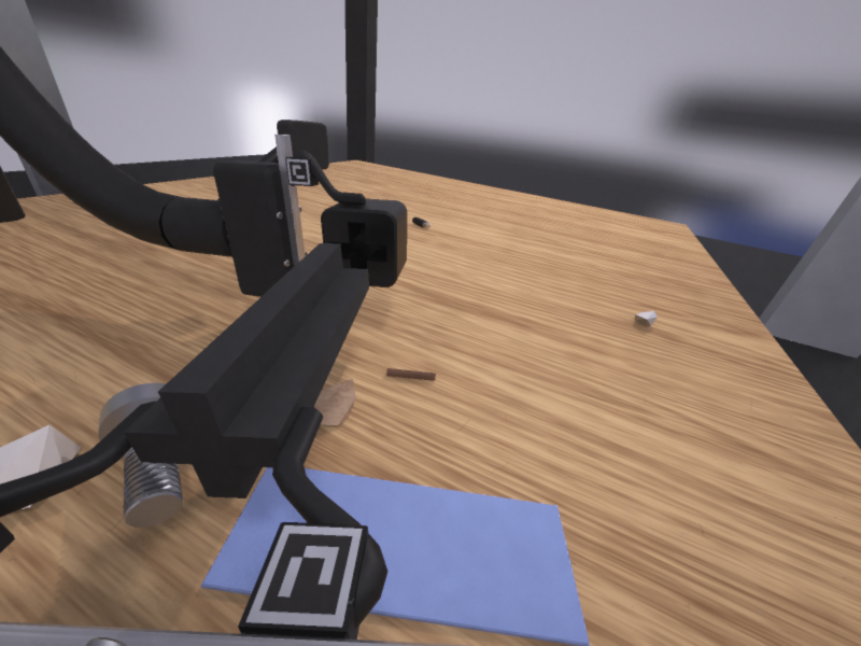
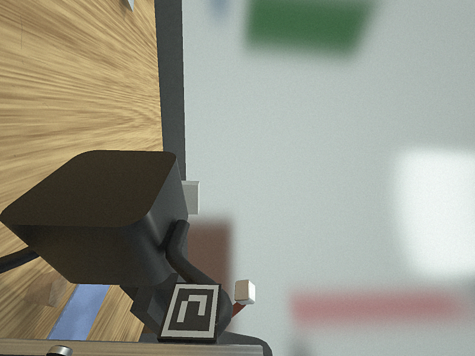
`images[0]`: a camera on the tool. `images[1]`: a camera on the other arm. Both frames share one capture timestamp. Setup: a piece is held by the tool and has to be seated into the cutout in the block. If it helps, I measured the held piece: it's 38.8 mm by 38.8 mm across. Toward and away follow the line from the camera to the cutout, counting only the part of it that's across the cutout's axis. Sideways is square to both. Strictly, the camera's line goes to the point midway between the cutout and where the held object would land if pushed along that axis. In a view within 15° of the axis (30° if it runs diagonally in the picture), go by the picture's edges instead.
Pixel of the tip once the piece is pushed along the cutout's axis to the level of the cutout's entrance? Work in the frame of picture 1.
(356, 254)

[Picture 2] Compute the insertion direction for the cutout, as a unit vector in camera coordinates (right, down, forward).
[0.02, -0.79, -0.61]

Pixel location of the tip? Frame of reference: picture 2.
(150, 279)

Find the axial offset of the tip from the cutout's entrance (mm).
45

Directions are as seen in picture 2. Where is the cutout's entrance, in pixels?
(133, 241)

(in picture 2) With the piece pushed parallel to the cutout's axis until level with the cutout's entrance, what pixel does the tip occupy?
(129, 243)

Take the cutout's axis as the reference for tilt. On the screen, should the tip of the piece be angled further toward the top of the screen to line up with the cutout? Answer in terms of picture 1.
No

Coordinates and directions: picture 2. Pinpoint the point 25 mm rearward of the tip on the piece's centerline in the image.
(158, 292)

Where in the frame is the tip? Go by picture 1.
(334, 277)

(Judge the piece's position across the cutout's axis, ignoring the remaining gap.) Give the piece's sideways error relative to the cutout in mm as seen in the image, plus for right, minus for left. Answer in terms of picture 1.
-1 mm

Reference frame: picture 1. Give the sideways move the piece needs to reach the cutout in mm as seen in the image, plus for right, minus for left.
+1 mm

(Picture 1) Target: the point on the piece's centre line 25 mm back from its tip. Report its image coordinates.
(320, 296)

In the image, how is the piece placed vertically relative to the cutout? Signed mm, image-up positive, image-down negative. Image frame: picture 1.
-2 mm

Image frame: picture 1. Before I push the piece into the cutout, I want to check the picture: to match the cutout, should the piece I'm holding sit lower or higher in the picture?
higher

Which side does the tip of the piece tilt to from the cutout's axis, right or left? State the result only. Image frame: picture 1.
Left

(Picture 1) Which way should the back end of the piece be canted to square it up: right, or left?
It should be canted left.

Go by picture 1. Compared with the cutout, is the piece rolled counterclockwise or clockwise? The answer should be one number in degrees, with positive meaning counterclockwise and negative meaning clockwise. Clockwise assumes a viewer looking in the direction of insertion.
1.3

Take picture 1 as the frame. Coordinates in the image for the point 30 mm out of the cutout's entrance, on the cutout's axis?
(343, 266)

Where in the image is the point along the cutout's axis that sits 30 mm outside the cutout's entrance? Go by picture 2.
(147, 268)

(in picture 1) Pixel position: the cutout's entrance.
(357, 252)

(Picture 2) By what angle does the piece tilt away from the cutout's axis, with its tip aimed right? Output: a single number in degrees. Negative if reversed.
-1.3

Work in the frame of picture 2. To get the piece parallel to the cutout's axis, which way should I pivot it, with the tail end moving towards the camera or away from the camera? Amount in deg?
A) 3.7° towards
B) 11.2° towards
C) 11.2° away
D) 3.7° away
A
